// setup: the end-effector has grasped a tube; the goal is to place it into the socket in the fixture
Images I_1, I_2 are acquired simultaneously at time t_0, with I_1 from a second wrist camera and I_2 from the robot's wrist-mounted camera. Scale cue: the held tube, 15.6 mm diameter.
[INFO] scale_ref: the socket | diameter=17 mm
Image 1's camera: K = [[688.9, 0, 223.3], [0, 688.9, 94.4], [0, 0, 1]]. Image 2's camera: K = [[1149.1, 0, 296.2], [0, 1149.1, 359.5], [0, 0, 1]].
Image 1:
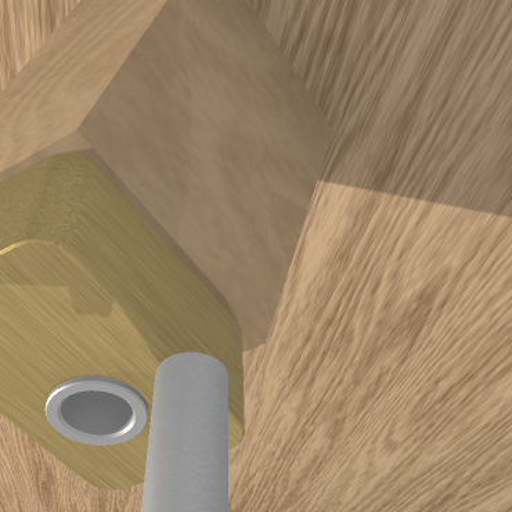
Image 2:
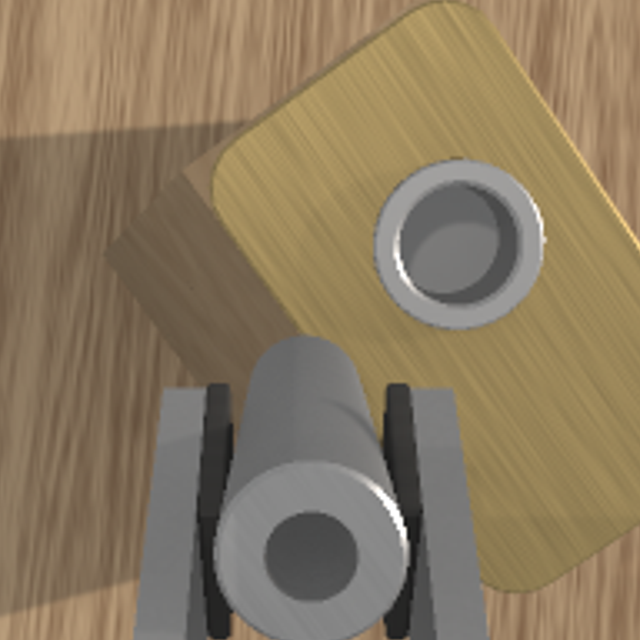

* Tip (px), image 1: [191, 376]
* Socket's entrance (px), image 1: [96, 415]
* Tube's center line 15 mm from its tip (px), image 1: [188, 442]
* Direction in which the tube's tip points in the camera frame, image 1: [0.01, -0.51, 0.86]
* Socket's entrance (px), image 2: [459, 245]
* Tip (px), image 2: [304, 390]
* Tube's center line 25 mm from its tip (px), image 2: [306, 429]
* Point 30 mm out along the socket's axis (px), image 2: [495, 262]
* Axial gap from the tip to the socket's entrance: 3 mm
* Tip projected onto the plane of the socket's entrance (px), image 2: [304, 385]
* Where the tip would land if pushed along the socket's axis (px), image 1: [192, 362]
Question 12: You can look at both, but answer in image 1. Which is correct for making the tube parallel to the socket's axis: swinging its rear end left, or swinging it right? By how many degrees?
0°
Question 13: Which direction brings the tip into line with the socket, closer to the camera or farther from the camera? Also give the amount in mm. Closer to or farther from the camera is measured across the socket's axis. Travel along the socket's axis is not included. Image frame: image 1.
22 mm farther
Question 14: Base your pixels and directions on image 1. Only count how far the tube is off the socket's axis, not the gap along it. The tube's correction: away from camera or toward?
Away from the camera.
